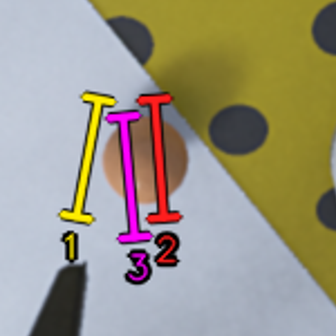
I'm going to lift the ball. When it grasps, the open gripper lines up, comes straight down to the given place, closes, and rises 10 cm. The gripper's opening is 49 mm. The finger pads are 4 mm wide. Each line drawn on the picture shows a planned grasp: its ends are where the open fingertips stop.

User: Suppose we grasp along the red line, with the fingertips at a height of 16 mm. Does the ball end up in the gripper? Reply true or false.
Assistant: true
